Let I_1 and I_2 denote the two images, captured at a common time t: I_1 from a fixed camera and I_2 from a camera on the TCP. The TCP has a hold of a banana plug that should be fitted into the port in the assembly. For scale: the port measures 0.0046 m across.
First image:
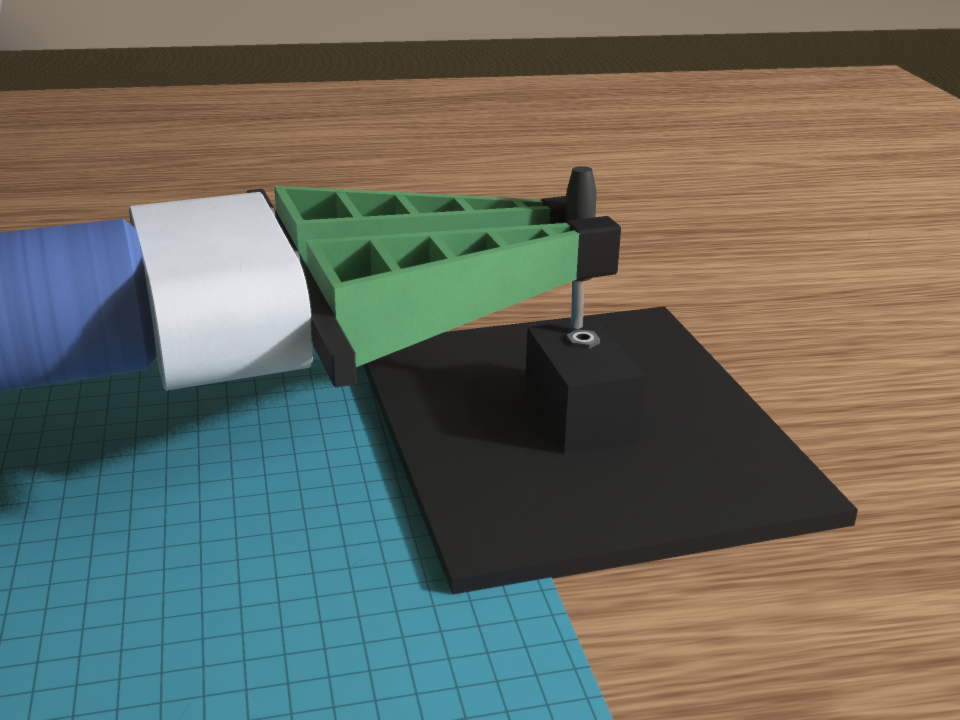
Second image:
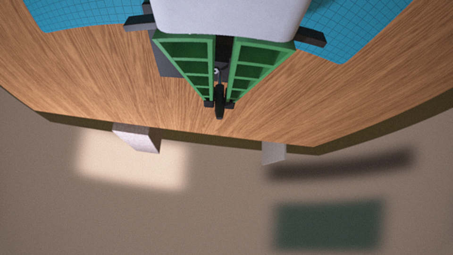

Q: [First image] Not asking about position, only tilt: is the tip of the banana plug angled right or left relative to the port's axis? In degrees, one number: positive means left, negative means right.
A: -1.6

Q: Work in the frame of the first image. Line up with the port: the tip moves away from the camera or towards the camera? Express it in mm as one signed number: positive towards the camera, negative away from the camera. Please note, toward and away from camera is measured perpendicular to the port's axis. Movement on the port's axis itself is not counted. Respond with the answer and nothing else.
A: 6

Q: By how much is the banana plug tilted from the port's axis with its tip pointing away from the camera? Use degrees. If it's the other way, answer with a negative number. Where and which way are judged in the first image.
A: -3.1

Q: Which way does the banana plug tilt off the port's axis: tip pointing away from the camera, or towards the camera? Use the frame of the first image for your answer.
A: Towards
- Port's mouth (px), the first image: (583, 336)
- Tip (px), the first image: (576, 327)
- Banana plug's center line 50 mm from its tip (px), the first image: (581, 178)
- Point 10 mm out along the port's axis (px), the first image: (585, 309)
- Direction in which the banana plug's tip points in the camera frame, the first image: [0.01, 0.90, 0.44]
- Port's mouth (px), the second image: (213, 71)
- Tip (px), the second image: (219, 71)
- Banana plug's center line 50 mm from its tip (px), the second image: (219, 115)
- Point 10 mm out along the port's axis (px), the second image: (213, 78)
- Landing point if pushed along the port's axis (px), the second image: (219, 71)
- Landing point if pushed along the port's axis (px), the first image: (576, 328)
